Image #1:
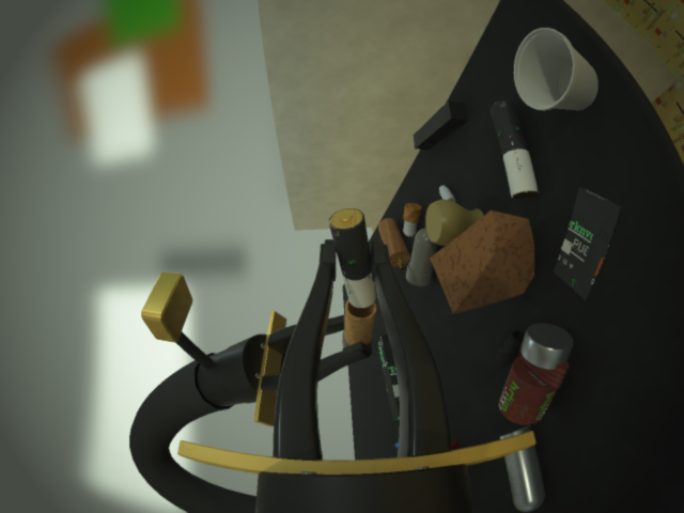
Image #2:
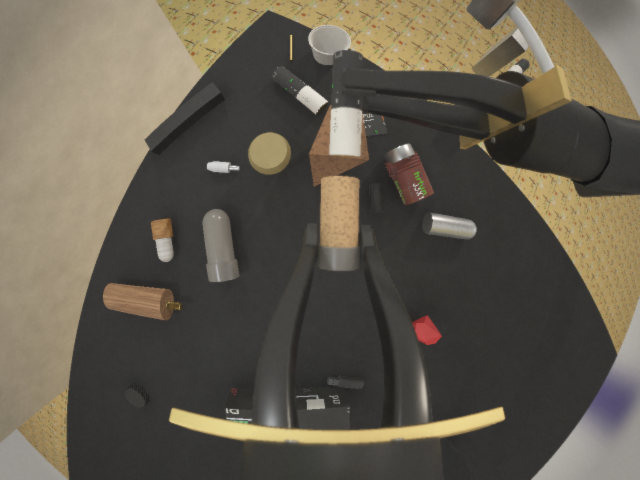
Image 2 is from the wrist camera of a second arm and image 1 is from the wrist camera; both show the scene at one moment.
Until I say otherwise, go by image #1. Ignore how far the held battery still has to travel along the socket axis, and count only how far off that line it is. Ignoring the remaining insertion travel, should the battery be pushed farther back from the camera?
Yes.

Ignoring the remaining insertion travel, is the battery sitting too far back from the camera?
No.

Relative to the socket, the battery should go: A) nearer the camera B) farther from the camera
B

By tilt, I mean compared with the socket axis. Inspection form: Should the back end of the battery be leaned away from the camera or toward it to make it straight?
The back end should be leaned 3° away from the camera.

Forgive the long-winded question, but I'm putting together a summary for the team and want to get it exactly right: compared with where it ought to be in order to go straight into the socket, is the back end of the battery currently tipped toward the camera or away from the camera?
Toward

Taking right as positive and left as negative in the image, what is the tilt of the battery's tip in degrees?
11°

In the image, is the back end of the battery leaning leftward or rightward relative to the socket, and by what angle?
Leftward, 11°

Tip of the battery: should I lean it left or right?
Left.
